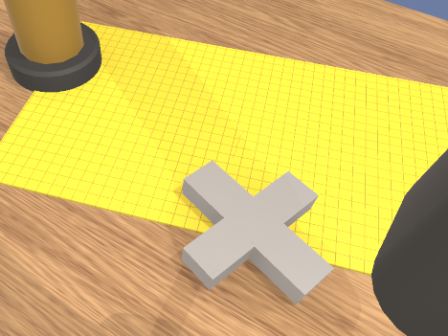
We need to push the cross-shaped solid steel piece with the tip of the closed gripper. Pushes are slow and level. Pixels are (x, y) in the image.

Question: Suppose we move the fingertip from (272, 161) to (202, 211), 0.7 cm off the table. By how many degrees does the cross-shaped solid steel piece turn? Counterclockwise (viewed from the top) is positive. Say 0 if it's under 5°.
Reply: 30
